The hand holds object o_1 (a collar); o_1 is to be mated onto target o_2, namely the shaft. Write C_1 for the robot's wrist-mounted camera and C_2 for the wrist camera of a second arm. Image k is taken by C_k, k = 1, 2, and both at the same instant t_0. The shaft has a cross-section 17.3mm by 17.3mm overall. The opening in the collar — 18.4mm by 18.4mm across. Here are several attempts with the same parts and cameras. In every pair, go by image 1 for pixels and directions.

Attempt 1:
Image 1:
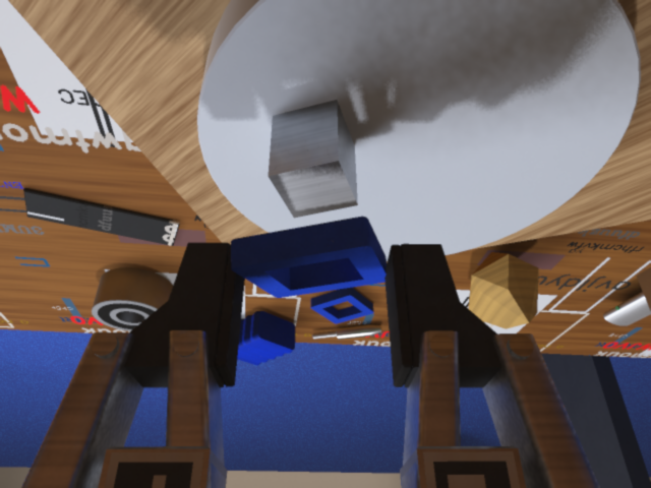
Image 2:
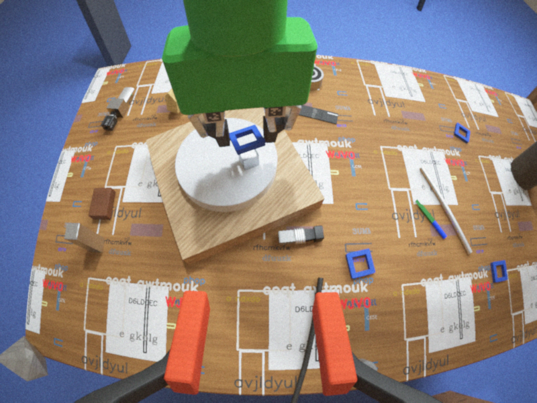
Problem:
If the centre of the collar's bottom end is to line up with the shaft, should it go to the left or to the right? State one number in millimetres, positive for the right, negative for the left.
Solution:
-0.1

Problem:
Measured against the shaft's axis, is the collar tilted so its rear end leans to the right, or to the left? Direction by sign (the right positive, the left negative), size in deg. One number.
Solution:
5

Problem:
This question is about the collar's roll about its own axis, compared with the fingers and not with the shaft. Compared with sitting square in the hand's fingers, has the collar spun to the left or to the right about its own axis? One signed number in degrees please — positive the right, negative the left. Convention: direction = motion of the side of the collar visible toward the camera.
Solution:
-15

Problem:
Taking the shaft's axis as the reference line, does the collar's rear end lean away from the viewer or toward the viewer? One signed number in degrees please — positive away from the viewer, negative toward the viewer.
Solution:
14

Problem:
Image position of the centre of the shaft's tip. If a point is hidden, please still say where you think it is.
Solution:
[314, 191]

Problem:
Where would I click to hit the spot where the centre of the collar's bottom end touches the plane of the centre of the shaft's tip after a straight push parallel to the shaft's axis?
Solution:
[315, 196]

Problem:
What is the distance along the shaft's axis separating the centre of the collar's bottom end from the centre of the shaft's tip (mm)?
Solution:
15.4 mm

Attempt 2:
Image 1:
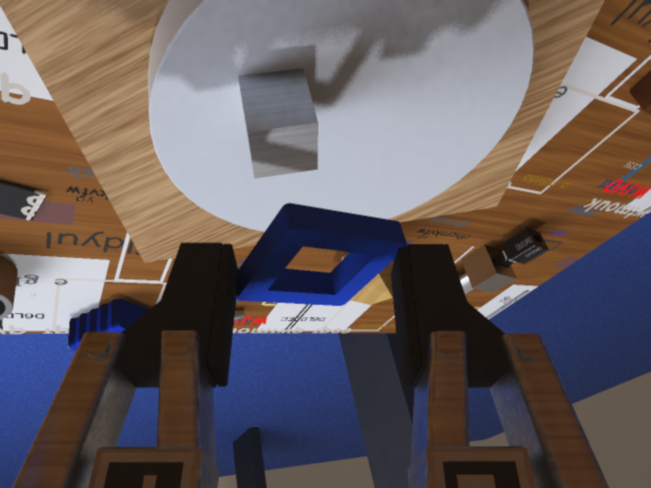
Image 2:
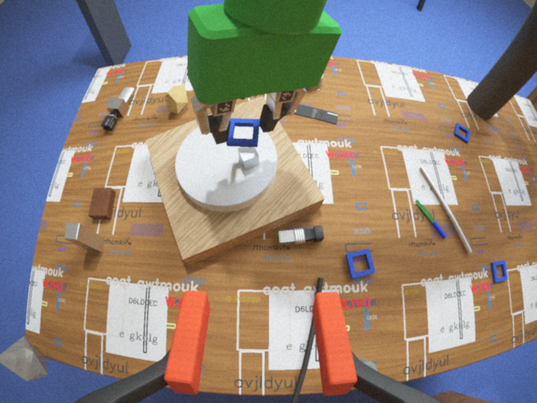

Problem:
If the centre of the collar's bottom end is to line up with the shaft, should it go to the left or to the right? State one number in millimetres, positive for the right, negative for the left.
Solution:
-2.1

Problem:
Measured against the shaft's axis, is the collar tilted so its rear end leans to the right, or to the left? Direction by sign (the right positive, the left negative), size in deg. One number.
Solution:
0

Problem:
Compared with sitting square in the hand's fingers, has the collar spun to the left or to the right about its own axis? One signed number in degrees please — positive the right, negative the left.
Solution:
28

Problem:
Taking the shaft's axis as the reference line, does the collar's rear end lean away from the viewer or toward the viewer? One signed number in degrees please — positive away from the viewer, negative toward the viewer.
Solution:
0

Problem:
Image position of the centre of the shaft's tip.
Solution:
[284, 152]

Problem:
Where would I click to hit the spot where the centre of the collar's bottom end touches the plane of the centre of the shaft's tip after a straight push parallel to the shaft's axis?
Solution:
[294, 157]

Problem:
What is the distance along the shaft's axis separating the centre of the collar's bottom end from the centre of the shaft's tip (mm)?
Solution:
28.7 mm

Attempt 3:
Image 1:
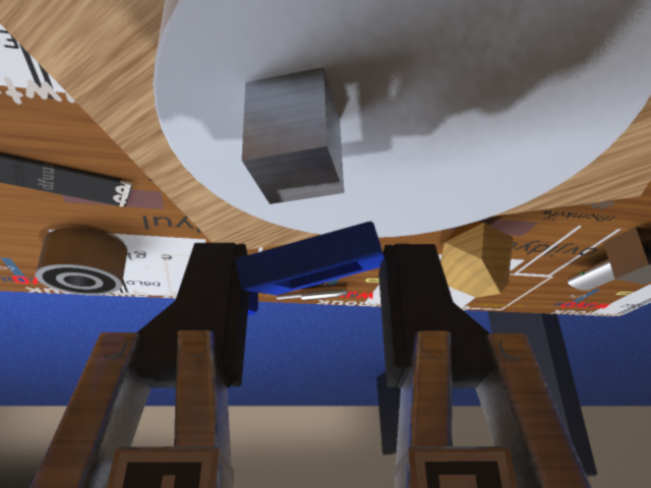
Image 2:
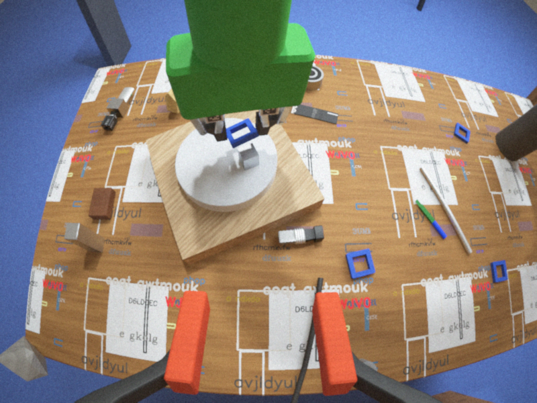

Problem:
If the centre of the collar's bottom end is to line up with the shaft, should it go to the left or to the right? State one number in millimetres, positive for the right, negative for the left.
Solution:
-3.8

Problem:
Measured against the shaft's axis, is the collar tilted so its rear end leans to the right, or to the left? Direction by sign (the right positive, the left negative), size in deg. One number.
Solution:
13

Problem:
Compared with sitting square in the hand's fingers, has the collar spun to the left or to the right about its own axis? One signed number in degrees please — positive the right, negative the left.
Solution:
-10

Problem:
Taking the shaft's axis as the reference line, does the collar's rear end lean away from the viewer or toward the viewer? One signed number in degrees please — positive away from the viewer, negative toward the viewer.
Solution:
16

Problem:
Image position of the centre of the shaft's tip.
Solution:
[295, 177]

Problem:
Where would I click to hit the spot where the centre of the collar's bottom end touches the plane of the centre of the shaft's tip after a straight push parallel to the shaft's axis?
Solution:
[313, 215]

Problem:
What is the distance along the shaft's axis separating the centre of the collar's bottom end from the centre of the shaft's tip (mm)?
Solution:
8.9 mm
